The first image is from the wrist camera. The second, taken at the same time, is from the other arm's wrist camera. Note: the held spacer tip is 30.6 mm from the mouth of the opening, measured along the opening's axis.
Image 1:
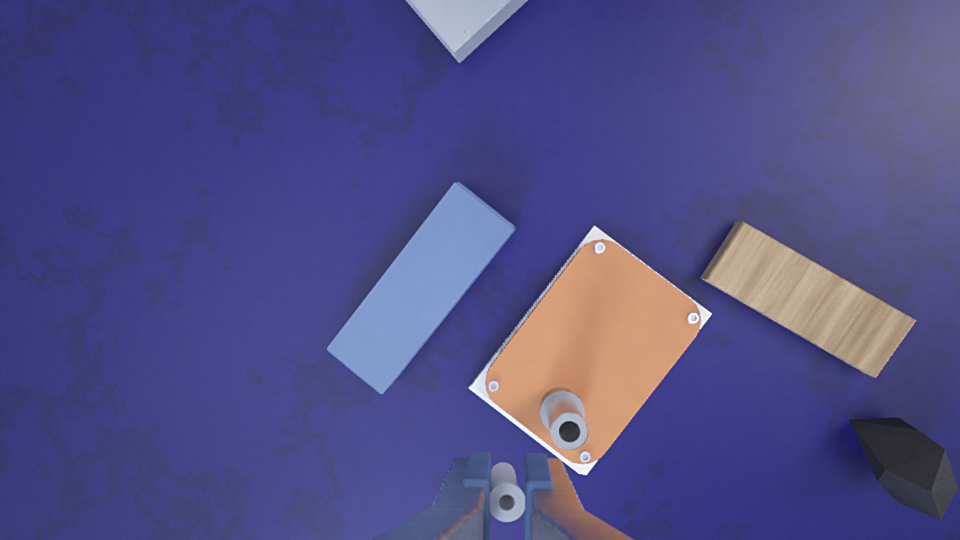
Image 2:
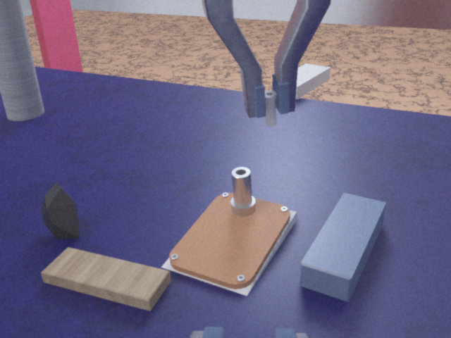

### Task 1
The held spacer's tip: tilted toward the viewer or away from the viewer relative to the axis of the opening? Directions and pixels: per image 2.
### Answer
Away
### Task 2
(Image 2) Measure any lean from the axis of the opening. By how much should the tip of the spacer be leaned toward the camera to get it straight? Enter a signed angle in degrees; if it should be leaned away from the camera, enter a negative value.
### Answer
3.4°
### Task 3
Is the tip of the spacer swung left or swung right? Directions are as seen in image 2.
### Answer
It's swung right.
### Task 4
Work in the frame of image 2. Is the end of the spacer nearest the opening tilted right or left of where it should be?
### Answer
right
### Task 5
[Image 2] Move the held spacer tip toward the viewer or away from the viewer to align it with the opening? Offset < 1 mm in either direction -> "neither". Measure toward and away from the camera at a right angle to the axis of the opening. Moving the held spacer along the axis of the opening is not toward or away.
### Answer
Toward
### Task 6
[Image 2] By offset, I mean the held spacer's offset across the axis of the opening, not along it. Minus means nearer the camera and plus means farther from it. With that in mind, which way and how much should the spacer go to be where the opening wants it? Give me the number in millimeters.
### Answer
-8 mm
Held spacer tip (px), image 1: (503, 474)
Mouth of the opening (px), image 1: (569, 431)
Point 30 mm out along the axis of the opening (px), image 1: (581, 463)
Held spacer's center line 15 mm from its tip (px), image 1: (505, 494)
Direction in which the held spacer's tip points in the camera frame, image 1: [0.00, 0.05, 1.00]
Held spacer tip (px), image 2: (271, 123)
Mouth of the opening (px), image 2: (240, 172)
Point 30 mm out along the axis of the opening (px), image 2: (238, 131)
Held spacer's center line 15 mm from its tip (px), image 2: (269, 102)
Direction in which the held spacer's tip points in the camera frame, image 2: [0.12, 0.80, 0.59]
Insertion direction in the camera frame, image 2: [0.08, 0.83, 0.55]
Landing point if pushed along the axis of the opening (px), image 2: (272, 164)
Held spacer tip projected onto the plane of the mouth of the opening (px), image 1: (503, 440)
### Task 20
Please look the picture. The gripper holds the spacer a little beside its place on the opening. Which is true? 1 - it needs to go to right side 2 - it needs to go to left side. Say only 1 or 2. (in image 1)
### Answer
1
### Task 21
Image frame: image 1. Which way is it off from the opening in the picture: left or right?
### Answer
Left
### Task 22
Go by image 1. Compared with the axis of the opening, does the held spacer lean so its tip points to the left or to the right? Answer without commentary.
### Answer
Left
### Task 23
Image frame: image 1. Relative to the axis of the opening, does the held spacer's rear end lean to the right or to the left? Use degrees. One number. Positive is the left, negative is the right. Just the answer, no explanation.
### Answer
-3.6
